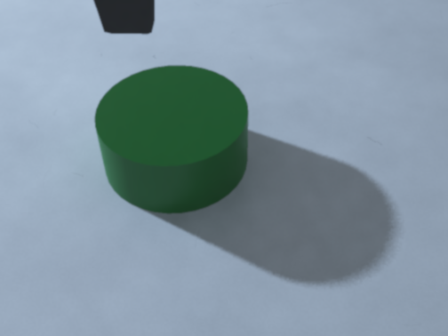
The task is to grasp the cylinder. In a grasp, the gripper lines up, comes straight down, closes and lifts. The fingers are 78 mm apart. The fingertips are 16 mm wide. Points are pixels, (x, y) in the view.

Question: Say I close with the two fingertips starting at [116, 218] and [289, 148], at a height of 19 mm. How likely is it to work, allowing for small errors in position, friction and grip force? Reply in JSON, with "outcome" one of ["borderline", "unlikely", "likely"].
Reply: {"outcome": "unlikely"}
